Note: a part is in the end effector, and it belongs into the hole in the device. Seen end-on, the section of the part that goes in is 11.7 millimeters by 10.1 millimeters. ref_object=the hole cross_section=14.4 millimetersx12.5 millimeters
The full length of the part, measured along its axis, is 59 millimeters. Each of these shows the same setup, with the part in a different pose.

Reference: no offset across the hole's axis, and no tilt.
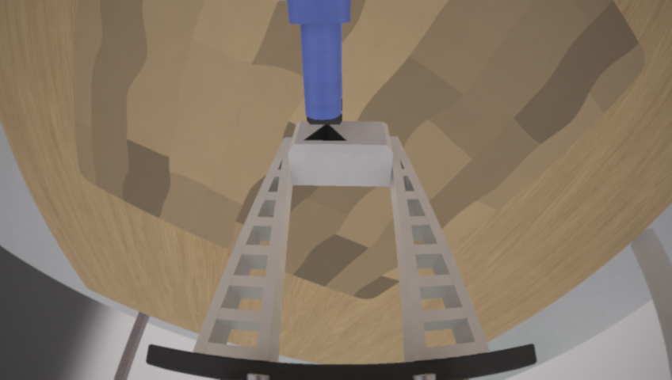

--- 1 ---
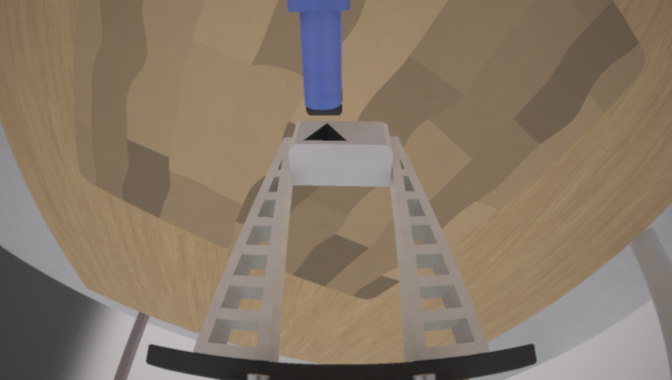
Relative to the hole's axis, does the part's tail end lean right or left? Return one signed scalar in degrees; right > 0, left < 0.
0
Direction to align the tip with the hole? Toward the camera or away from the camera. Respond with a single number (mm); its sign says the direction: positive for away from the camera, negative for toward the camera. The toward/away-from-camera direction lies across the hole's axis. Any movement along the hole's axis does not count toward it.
0.1

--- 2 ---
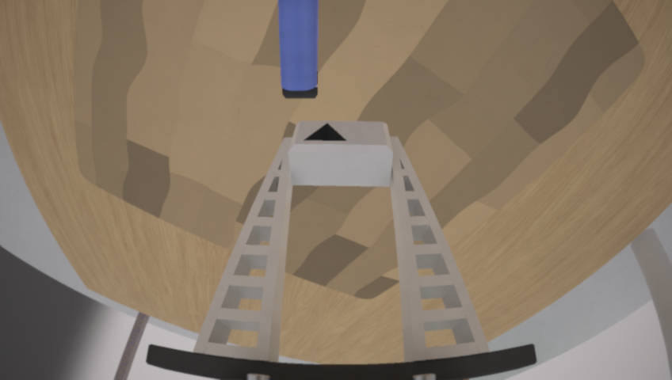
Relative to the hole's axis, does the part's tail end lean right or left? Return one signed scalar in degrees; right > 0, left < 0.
2
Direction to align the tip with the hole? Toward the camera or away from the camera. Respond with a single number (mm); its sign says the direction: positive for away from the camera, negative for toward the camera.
-5.2

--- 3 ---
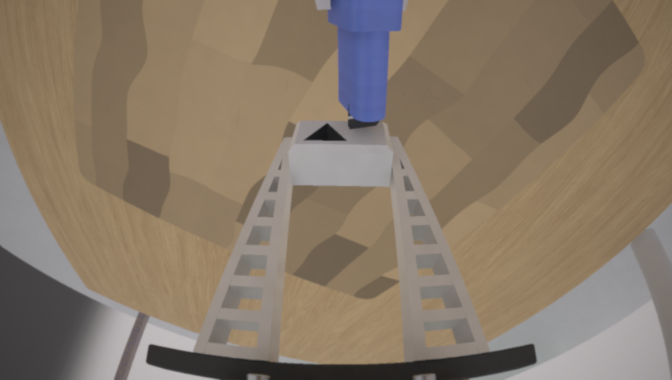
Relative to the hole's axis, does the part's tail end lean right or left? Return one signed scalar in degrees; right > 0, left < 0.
0
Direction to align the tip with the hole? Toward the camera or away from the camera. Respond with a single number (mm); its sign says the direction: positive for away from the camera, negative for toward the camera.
-4.7

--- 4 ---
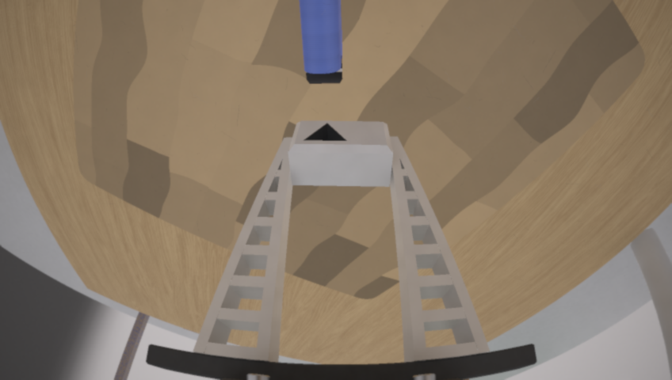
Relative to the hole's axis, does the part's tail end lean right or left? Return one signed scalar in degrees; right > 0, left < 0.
-1
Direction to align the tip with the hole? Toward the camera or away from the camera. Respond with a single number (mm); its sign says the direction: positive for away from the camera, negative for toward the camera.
-5.0
